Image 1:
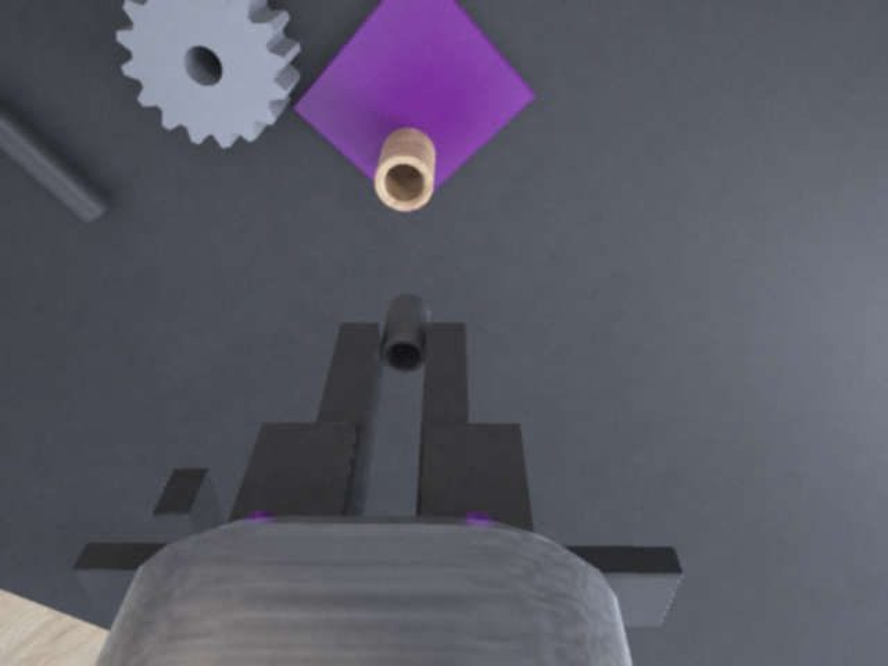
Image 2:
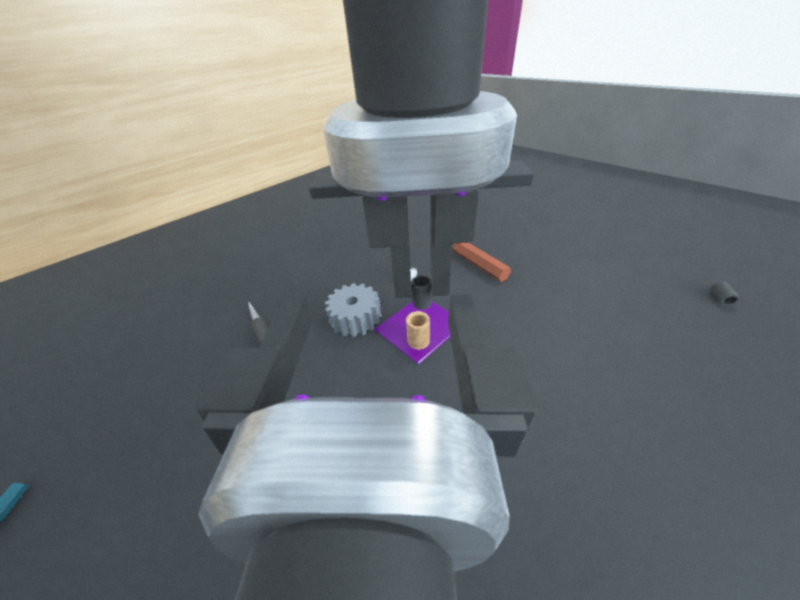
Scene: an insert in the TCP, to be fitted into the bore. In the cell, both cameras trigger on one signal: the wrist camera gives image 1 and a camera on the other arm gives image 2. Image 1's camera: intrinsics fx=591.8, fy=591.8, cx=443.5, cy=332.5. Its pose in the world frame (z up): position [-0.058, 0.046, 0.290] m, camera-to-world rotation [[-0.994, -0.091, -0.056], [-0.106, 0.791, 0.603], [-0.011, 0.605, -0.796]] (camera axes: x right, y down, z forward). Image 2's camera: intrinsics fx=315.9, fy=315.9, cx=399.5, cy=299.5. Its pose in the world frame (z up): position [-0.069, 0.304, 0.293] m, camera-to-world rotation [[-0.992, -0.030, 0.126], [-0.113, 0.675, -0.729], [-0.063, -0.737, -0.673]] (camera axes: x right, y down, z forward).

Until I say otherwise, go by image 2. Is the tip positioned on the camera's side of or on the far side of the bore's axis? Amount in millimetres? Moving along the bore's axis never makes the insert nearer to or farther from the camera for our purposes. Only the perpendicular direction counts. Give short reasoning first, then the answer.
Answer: Image 2: tip at [421, 302], bore at [417, 319]
Image 1: tip at [408, 311], bore at [403, 184]
Let g be the gap along the axis, d the offset away from image 2's camera, and s the offset to the right in image 2
s ≈ 3.4 mm
In image 2 it looks 11.2 mm out along the axis: 0.69 g + 0.72 d - 0.01 s = 11.2
In image 1 it looks 35.8 mm out along the axis: 0.4 g - 0.9 d - 0.16 s = 35.8
Solving: g = 39.9 mm, d = -22.6 mm
Answer: Camera's side, 22.6 mm

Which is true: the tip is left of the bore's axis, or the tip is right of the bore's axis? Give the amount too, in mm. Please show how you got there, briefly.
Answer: Tip at [421, 302], bore at [417, 319]
Gap along the axis ≈ 39.6 mm
Pushed straight in, it lands at [422, 340]
Its miss has a component of 4.3 px right
Scale that way ≈ 1.27 px/mm
Offset = 4.3 / 1.27 = 3.4 mm
Answer: Right, 3.4 mm
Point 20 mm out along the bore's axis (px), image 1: [399, 211]
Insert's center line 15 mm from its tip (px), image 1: [404, 345]
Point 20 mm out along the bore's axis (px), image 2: [417, 301]
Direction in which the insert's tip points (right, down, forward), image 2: [0.07, 0.70, 0.71]
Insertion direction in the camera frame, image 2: [0.06, 0.74, 0.67]
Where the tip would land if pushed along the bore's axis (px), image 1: [414, 246]
